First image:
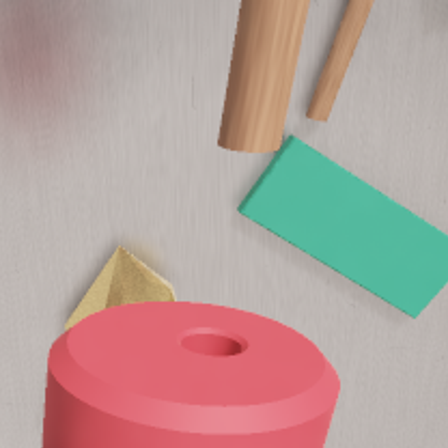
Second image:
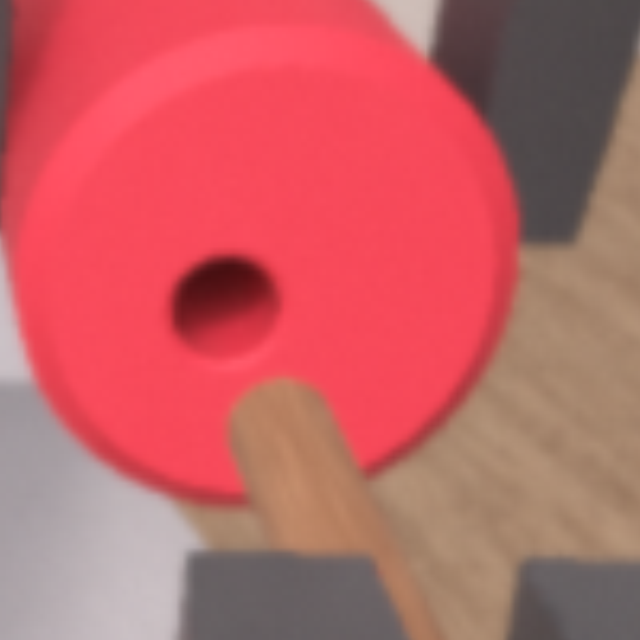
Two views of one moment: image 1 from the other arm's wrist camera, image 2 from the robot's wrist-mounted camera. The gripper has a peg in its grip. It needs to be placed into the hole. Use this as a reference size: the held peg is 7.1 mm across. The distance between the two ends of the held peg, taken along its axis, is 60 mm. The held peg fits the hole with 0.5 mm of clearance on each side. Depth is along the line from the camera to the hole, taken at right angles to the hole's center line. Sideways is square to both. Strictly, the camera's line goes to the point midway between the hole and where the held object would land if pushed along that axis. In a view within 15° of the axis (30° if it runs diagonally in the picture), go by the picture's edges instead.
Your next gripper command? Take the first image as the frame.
It's lined up and straight, so guide it straight in.
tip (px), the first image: (248, 145)
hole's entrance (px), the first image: (212, 341)
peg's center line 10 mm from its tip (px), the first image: (266, 49)
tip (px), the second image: (279, 429)
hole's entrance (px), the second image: (227, 311)
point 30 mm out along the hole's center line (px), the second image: (293, 460)
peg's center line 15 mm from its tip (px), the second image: (318, 517)
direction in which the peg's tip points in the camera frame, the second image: [0.01, -0.45, 0.89]
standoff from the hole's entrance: 24.5 mm
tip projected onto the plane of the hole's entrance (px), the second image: (227, 311)
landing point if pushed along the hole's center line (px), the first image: (212, 341)
